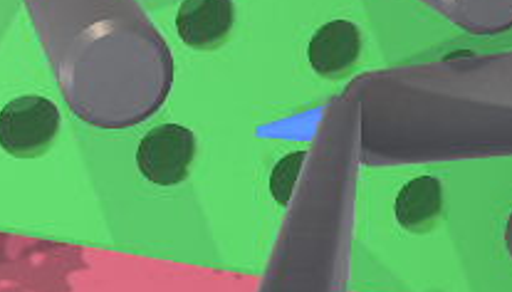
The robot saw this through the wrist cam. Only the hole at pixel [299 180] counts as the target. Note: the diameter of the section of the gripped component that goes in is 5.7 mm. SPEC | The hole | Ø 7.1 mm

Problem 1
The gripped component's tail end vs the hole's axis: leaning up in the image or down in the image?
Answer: Up
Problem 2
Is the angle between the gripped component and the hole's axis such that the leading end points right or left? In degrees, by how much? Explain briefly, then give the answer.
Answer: Leading end at (258, 131)
30 mm back along its center line: (447, 110)
If it were straight, that would be at (328, 221)
The difference has a component of 134.1 px right
At about 9.87 px/mm, that's 134.1 / 9.87 = 13.6 mm
Its tail end leans asin(13.6 / 30) = 27° that way, so its leading end points left
=> 27° left
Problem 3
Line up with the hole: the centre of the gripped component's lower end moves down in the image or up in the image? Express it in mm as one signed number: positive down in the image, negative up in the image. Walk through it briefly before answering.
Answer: Leading end at (258, 131), hole at (299, 180)
Gap along the axis ≈ 2.2 mm
Pushed straight in, it lands at (253, 126)
Its miss has a component of 59.2 px up in the image
Scale that way ≈ 8.45 px/mm
Offset = 59.2 / 8.45 = 7.0 mm
=> 7.0
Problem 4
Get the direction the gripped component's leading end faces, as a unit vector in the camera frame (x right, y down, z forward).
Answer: [-0.71, 0.18, 0.68]
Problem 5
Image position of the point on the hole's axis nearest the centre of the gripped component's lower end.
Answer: (304, 186)
